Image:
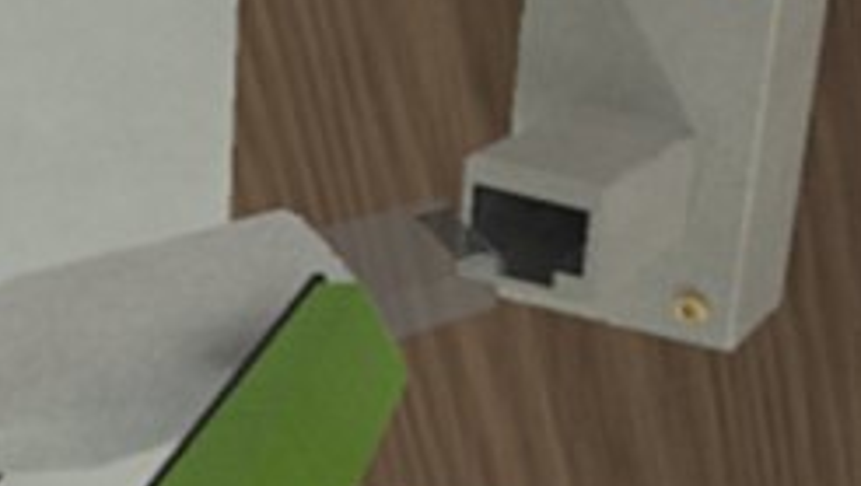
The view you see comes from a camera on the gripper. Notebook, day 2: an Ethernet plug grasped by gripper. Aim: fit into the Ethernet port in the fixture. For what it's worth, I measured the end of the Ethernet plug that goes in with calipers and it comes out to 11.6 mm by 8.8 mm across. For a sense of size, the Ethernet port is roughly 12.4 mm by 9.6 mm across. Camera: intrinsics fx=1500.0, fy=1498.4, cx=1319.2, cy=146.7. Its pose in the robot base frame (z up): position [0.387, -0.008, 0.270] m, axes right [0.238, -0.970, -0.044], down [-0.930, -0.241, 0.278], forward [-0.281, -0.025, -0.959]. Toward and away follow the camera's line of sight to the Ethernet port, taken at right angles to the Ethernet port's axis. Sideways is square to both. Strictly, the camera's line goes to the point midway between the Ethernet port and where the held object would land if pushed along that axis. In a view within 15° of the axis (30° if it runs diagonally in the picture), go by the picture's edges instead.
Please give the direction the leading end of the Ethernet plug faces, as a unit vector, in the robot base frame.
[0.12, -0.48, -0.87]
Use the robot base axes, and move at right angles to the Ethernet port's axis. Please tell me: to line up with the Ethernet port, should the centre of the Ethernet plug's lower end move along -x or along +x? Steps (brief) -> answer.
Move toward the bottom of the picture ≈ 1.4 mm, along [-0.72, -0.69, 0.00]
Move to the far side ≈ 0.8 mm, along [-0.69, 0.72, 0.00]
x: 1.4 × -0.72 + 0.8 × -0.69 = -1.6 mm
Final answer: -x
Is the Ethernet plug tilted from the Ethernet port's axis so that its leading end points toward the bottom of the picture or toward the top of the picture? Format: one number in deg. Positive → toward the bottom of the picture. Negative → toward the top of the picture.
15
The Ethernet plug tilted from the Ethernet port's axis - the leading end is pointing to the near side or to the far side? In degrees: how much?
near side, 26°
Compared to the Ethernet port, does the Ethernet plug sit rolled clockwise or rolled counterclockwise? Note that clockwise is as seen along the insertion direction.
clockwise
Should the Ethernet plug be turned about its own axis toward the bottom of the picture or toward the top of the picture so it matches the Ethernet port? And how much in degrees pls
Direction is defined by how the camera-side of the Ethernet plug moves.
up, 13°
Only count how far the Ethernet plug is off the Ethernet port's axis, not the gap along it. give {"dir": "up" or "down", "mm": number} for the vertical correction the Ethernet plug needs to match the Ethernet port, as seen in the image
{"dir": "down", "mm": 1.4}
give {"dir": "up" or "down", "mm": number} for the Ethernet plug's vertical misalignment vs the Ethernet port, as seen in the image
{"dir": "up", "mm": 1.4}
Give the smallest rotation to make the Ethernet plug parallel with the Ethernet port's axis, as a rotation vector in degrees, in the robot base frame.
[29, 7, 0]
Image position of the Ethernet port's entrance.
[529, 230]
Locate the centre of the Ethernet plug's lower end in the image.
[470, 251]
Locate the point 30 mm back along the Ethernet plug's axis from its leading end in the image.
[146, 345]
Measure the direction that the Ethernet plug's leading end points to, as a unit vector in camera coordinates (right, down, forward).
[0.54, -0.23, 0.81]
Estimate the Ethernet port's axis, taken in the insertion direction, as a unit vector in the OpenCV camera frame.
[0.04, -0.28, 0.96]
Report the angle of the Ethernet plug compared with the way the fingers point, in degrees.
38°
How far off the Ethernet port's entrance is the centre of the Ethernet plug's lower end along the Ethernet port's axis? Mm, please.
11.0 mm
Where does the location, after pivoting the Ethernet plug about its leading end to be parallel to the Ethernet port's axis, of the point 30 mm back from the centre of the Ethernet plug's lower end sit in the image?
[273, 367]
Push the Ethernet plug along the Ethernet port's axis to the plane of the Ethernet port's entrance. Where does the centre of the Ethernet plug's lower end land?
[527, 218]
